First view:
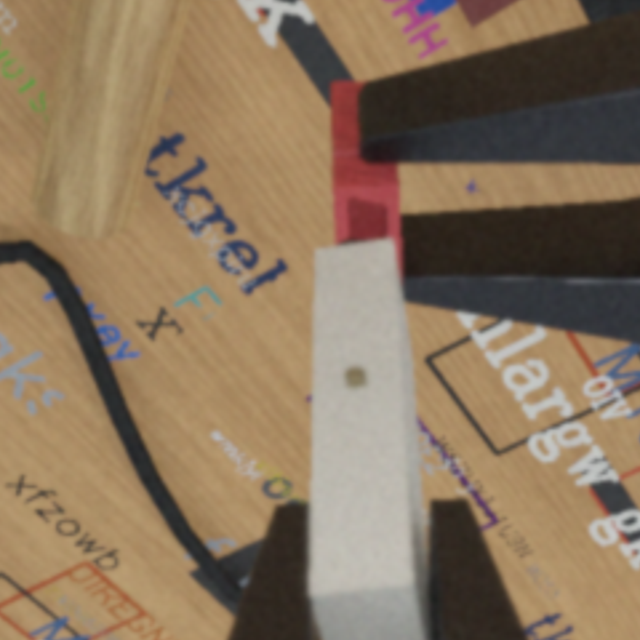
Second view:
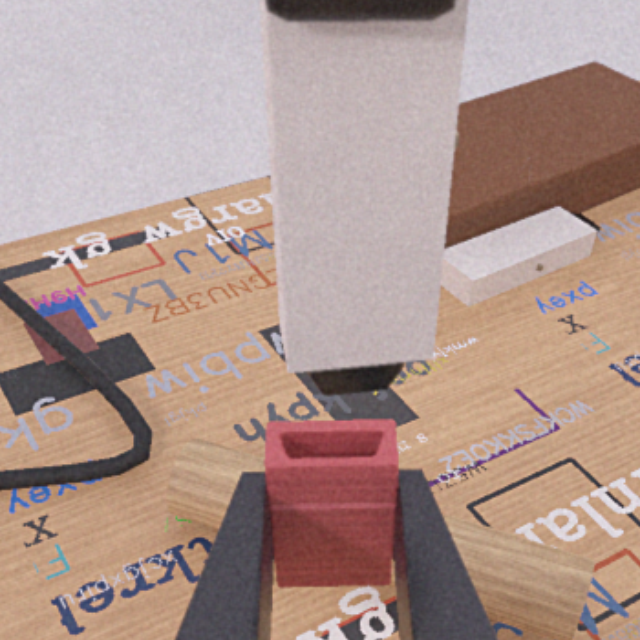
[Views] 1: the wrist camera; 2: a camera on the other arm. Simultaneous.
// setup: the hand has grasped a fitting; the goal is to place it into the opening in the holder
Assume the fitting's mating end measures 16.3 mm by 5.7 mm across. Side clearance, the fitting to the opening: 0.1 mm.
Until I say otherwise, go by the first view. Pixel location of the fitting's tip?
[364, 270]

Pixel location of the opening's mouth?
[368, 244]

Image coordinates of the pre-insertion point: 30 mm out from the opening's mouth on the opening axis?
[374, 372]

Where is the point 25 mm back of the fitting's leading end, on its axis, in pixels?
[367, 383]

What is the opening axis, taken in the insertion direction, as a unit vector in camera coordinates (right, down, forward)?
[-0.04, -0.72, 0.69]

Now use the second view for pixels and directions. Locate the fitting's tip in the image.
[354, 384]

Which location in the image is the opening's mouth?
[331, 442]

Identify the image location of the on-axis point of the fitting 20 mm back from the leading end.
[356, 267]

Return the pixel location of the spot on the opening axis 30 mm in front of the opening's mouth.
[328, 280]

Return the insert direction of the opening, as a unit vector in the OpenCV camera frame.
[0.01, 0.67, 0.74]

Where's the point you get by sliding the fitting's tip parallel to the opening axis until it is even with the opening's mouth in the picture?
[353, 438]

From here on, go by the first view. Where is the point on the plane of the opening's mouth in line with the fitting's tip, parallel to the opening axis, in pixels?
[362, 225]

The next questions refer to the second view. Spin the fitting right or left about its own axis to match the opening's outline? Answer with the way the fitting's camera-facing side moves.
left

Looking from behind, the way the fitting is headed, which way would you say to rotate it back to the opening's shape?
Clockwise.

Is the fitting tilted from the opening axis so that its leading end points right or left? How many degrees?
0 deg
